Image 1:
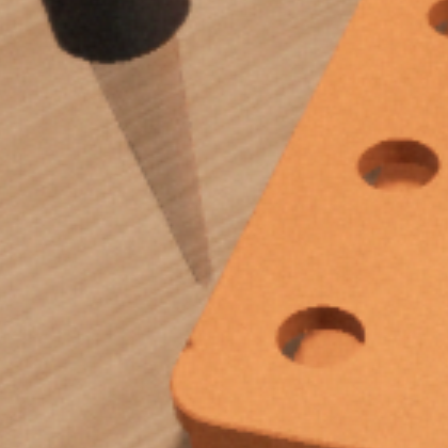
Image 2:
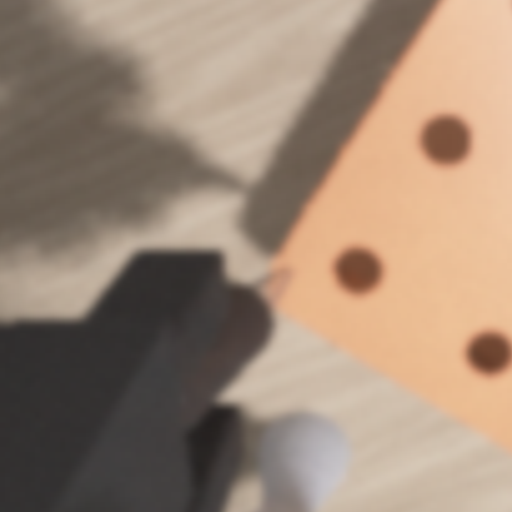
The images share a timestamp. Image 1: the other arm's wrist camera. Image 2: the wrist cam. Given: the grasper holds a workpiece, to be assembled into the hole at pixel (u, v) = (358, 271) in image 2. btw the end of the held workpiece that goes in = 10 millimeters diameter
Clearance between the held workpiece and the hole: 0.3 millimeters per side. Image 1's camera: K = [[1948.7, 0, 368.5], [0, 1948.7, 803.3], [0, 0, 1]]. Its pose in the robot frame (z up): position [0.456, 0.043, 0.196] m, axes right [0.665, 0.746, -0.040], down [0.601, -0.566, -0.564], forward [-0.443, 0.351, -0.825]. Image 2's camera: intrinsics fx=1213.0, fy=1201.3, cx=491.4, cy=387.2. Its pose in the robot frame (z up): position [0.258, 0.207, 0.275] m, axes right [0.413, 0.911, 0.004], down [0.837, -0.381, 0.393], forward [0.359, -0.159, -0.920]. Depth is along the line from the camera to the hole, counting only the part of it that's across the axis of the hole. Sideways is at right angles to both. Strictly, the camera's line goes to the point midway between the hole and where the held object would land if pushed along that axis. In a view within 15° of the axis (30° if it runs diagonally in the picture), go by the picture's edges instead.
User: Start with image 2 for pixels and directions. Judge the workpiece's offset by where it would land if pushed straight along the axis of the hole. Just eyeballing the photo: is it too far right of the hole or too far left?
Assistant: It's too far left.
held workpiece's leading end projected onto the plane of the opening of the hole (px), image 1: [213, 343]
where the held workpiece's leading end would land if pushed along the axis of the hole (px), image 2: [297, 256]
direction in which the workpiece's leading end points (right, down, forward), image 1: [0.18, 0.56, 0.81]
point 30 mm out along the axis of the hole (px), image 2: [342, 320]
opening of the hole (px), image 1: [320, 336]
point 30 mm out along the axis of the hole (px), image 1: [303, 120]
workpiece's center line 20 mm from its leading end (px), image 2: [259, 298]
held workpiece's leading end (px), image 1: [204, 280]
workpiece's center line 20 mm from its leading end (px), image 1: [159, 133]
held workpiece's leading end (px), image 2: [290, 270]

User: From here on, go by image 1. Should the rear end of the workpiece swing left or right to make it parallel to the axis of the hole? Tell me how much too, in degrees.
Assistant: 8 degrees right

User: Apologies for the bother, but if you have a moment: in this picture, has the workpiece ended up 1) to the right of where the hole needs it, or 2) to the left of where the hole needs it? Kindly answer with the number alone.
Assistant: 2
